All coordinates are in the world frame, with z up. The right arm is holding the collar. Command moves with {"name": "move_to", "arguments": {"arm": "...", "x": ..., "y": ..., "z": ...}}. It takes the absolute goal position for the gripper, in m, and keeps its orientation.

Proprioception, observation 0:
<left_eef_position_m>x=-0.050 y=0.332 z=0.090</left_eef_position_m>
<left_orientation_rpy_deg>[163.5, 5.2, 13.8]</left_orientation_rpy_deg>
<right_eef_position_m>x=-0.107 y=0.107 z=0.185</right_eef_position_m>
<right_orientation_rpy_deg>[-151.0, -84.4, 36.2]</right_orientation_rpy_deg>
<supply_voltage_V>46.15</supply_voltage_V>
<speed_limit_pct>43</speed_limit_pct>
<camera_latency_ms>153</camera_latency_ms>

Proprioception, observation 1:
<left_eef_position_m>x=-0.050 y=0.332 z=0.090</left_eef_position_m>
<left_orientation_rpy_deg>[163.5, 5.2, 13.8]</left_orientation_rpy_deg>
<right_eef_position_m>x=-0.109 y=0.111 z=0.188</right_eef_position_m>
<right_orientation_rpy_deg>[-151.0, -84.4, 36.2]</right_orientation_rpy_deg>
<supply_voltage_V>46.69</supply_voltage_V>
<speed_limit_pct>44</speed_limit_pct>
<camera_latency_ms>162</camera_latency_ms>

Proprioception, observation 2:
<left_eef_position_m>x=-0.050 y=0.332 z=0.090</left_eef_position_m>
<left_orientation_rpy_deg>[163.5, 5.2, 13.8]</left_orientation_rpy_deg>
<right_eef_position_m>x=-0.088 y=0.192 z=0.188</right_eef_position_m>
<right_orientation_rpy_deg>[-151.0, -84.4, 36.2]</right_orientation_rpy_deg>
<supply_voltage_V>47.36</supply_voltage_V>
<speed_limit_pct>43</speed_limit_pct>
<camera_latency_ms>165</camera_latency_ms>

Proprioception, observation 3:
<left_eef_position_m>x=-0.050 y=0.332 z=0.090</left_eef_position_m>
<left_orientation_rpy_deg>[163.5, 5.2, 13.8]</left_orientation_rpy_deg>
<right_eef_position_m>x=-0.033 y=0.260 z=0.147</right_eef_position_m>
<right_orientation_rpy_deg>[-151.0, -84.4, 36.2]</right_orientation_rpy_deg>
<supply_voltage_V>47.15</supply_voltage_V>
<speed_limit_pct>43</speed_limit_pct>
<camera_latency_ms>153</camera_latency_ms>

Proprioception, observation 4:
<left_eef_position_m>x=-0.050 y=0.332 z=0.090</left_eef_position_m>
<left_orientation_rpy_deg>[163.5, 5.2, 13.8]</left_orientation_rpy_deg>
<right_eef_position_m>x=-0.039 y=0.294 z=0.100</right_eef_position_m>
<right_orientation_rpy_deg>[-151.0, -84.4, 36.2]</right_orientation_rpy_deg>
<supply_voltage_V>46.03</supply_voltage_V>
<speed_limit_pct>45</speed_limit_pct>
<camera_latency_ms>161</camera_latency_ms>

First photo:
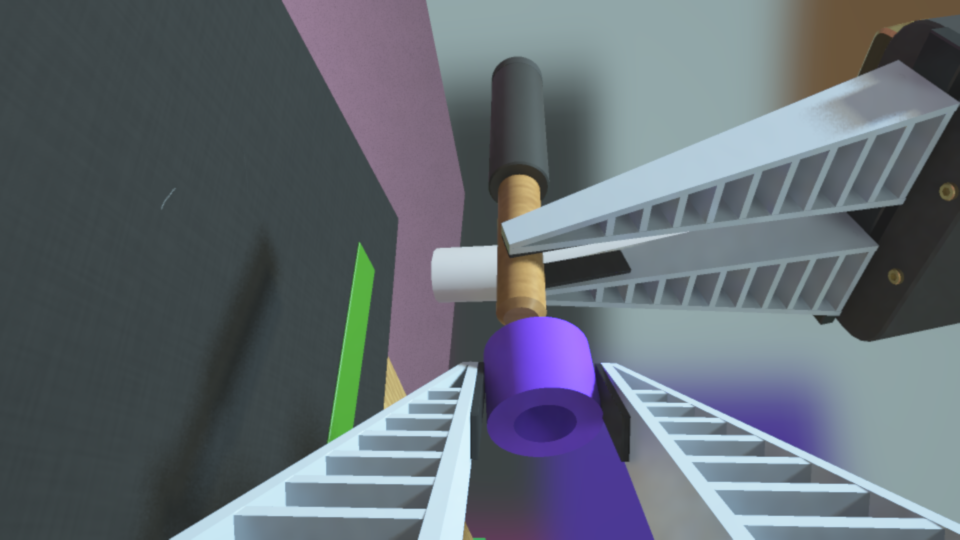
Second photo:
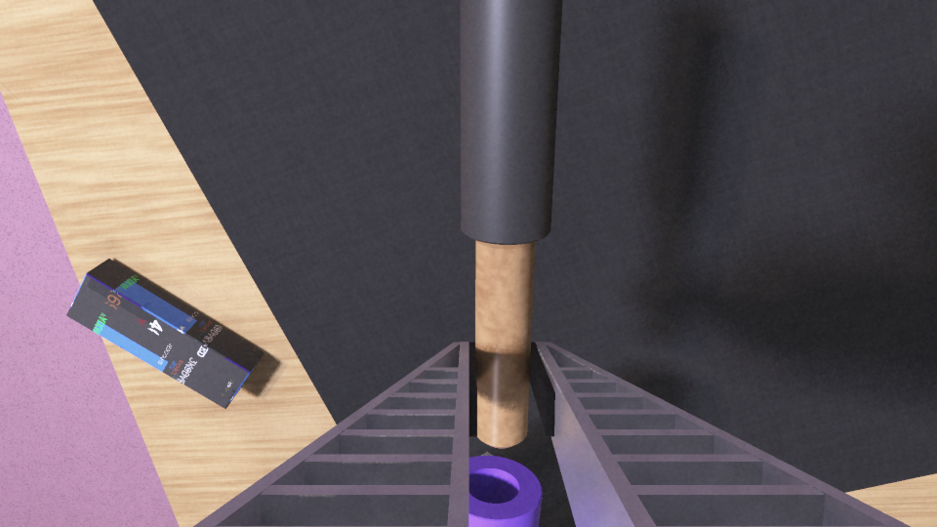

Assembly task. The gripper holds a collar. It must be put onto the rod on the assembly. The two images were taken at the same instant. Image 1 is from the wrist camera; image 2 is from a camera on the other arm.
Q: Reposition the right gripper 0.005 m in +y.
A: {"name": "move_to", "arguments": {"arm": "right", "x": -0.039, "y": 0.299, "z": 0.100}}
